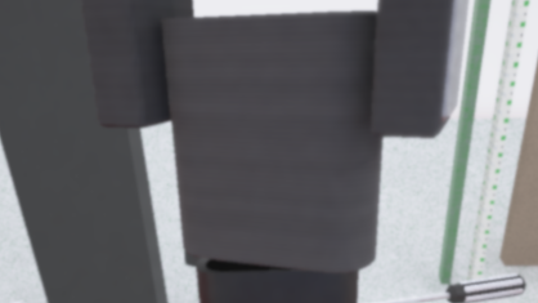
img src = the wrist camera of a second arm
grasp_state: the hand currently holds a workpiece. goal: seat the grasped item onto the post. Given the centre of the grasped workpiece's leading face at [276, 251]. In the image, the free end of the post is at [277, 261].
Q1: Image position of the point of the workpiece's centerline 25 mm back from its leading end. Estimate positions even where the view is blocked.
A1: [272, 53]
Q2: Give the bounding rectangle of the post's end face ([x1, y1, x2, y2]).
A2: [195, 250, 359, 273]
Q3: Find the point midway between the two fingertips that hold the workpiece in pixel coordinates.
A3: [272, 123]
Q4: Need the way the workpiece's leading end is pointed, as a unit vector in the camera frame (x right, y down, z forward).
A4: [0.02, 0.91, 0.41]
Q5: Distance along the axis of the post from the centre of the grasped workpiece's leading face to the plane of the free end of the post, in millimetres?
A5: 2 mm
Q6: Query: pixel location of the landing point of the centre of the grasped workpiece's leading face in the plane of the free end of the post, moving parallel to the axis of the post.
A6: [276, 266]
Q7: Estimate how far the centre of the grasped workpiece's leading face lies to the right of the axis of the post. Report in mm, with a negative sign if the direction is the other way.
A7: 0
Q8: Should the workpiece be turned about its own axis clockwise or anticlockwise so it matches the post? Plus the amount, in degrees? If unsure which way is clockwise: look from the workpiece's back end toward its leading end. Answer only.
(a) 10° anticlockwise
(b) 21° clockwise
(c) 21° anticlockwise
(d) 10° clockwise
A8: c
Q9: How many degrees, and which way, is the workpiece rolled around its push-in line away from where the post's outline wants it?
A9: 21° clockwise.
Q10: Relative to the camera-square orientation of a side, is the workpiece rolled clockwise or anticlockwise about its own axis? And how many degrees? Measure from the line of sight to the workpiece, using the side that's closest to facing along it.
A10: clockwise, 21°
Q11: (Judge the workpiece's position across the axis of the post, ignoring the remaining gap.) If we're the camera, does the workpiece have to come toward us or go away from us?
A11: away from us
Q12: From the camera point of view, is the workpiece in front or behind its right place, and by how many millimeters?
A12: In front, 2 mm
